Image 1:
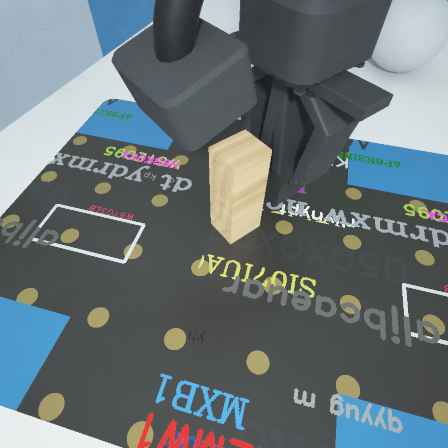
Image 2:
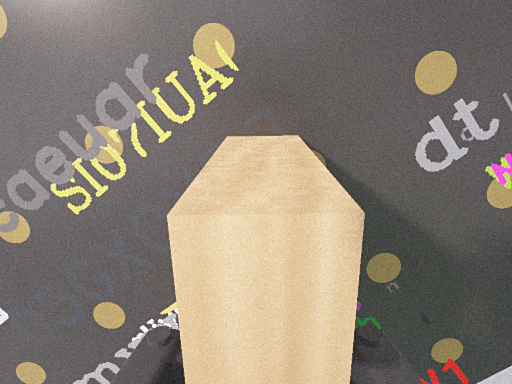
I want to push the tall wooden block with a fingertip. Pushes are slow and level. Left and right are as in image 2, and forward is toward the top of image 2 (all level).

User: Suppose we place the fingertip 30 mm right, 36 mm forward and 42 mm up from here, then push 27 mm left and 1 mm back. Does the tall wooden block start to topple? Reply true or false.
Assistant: true
